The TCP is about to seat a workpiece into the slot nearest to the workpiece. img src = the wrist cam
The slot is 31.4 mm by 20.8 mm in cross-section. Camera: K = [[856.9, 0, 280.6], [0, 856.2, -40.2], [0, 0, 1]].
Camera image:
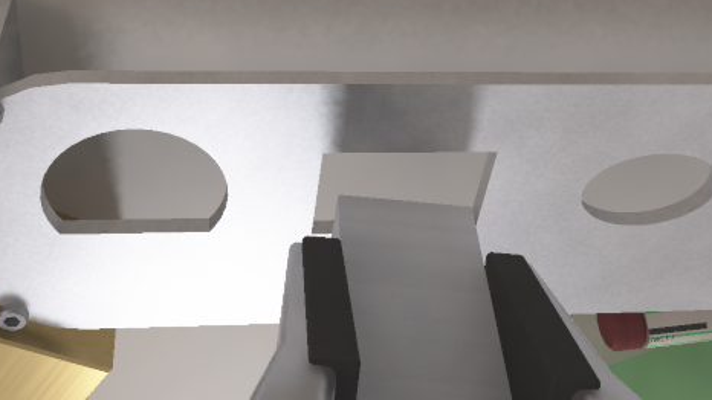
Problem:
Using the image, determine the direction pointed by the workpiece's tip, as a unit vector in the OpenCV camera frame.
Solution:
[0.04, -0.50, 0.86]

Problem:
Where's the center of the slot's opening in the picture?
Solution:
(402, 194)

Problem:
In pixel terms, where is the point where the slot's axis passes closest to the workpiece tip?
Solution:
(406, 210)

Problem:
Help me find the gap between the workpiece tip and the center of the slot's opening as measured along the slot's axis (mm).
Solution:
3.8 mm

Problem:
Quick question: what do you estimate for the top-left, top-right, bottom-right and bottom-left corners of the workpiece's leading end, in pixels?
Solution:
(340, 194), (467, 206), (454, 252), (332, 241)

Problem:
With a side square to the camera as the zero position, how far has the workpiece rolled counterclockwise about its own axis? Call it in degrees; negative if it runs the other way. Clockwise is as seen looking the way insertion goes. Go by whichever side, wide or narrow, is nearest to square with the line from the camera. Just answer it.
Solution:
-13

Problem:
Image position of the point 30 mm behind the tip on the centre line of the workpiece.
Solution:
(415, 378)

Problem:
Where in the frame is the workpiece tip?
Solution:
(399, 224)

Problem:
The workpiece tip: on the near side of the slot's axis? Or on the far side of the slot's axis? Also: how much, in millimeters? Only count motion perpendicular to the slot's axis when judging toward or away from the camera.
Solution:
far side, 3.1 mm

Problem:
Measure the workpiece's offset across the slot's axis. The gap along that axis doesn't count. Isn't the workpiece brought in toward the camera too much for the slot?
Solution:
No

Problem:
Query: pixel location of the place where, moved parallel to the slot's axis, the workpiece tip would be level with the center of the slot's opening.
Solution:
(394, 207)

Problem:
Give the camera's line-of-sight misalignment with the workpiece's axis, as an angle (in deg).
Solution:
47°

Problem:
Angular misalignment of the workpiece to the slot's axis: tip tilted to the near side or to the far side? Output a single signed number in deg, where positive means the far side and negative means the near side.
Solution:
4

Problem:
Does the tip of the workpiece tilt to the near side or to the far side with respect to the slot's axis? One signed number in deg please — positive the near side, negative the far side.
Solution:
-4

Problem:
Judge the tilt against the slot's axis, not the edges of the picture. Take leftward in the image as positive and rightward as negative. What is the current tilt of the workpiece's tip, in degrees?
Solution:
-6°

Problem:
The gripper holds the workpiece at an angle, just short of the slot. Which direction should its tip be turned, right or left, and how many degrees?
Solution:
Left, 6 degrees
